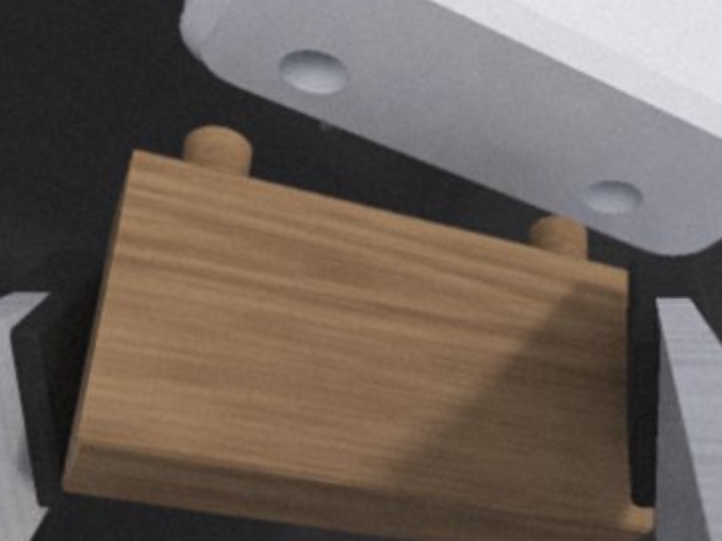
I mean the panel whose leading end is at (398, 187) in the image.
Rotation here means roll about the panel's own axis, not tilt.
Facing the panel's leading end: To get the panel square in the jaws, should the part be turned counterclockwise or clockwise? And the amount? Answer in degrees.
clockwise, 25°

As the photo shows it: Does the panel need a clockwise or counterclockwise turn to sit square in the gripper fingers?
counterclockwise

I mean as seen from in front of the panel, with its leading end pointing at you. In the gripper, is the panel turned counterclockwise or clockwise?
counterclockwise

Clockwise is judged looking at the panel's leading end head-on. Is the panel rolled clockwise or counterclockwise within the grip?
counterclockwise
